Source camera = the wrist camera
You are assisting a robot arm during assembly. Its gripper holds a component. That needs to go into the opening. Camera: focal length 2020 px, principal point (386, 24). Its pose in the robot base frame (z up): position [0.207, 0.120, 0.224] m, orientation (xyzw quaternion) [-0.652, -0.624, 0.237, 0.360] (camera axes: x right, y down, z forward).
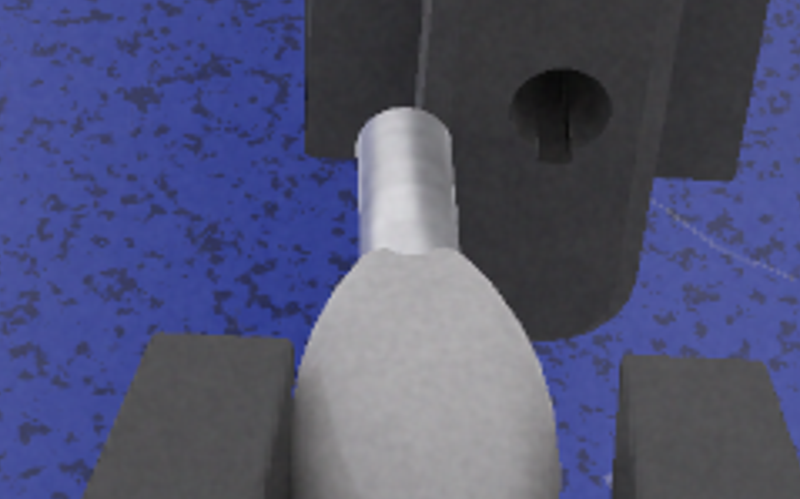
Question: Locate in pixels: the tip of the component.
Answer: (403, 141)
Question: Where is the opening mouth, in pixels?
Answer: (560, 110)
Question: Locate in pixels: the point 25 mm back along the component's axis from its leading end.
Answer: (420, 432)
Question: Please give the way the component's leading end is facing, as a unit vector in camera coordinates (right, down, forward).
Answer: [-0.03, -0.62, 0.78]
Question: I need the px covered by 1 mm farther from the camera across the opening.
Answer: 12.1
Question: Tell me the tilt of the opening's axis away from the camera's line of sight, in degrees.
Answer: 34.8°
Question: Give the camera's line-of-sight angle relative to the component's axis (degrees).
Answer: 41.8°
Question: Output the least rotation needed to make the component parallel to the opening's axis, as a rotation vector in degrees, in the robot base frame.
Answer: [0, -6, -3]
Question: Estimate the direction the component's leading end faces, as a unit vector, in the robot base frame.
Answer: [-1.00, 0.08, -0.02]
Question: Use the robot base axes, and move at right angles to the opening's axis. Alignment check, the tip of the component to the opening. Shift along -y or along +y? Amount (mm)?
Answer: +y, 10.5 mm
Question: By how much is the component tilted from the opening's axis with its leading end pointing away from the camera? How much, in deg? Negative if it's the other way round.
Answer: -6.5
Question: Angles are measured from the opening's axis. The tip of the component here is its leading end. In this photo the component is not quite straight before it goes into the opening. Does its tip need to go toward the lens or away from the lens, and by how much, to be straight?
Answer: Away from the lens, 6.5°
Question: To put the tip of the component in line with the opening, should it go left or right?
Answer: Right
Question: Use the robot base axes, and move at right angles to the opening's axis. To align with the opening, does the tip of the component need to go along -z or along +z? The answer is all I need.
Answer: +z
